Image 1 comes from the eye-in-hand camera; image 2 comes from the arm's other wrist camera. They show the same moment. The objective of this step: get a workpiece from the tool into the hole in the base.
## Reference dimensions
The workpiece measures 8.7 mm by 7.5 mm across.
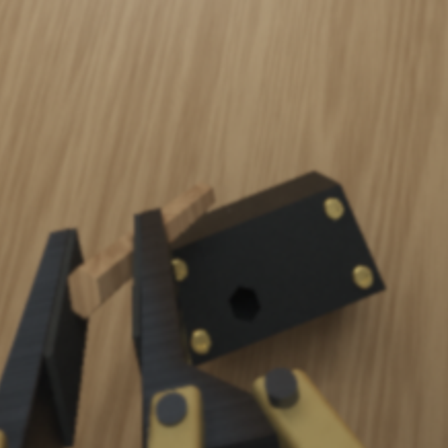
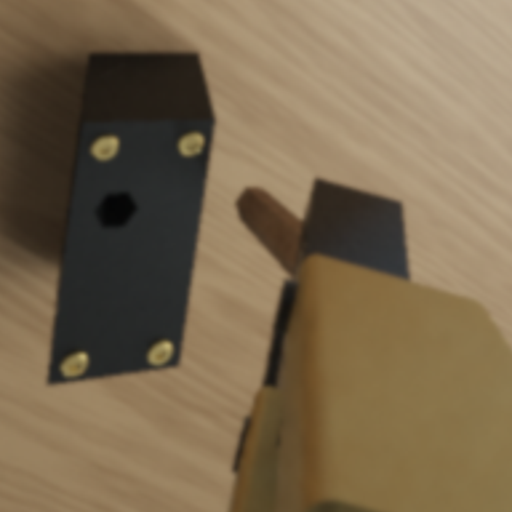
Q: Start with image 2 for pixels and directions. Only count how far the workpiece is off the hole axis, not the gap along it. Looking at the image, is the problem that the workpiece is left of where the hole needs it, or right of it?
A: It's right of it.

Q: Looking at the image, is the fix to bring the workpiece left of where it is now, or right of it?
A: The fix is to bring it left.

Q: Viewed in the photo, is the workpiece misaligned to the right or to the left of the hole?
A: Right

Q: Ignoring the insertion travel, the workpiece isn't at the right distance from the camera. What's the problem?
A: It's too far from the camera.

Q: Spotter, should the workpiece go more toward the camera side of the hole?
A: Yes

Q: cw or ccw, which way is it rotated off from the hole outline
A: cw

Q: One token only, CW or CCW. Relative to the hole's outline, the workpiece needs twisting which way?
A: CCW

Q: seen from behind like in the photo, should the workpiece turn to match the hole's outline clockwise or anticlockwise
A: anticlockwise

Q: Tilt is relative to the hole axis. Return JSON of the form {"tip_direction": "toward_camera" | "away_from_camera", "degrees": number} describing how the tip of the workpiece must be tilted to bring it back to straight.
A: {"tip_direction": "toward_camera", "degrees": 20}

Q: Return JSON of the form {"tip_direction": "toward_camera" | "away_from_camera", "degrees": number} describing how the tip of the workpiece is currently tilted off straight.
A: {"tip_direction": "away_from_camera", "degrees": 20}

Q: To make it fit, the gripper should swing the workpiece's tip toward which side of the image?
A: Right
